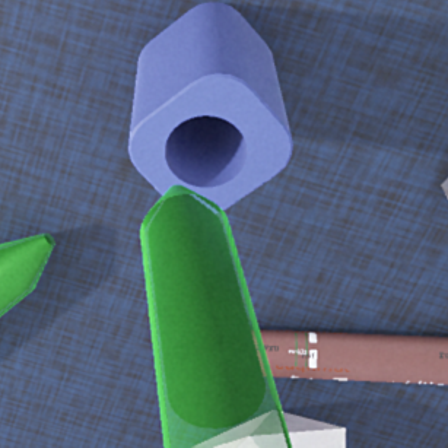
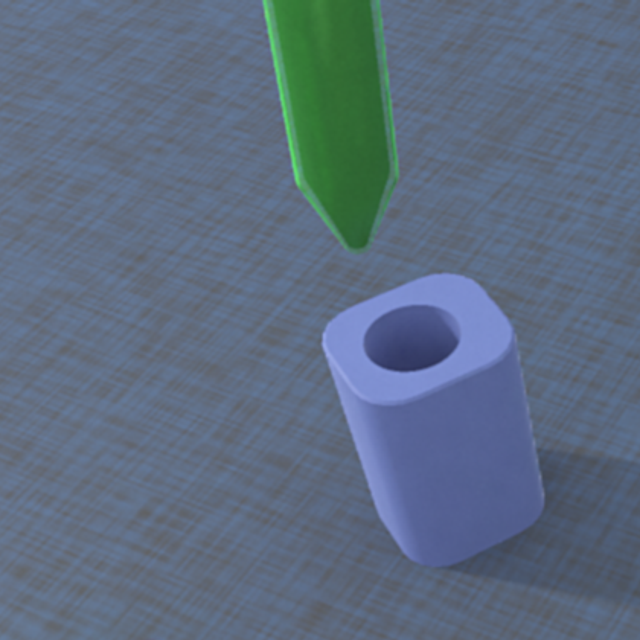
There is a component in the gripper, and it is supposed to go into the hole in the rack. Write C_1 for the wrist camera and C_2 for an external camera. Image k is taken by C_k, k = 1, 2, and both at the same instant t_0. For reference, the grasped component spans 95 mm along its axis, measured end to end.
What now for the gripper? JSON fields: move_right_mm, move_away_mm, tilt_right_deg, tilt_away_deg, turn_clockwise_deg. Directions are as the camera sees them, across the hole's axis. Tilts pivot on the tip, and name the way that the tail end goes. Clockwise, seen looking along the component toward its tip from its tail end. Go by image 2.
{"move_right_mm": 4.6, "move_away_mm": -3.3, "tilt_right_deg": -6, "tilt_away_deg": 1, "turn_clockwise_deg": 0}
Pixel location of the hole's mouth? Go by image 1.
(205, 152)
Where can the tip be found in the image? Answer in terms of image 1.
(177, 193)
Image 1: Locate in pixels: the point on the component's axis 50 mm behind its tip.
(213, 377)
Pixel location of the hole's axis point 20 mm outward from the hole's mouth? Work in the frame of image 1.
(208, 203)
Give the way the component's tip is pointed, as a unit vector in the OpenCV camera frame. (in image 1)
[0.00, -0.40, 0.92]
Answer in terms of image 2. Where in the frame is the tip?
(358, 246)
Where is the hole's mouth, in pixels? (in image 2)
(412, 337)
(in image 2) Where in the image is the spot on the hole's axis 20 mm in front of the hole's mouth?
(388, 243)
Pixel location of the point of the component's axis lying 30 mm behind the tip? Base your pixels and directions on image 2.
(333, 79)
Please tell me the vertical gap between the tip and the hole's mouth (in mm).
18.2 mm
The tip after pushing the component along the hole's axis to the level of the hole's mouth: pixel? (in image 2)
(381, 331)
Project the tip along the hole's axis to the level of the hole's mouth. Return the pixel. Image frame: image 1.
(177, 147)
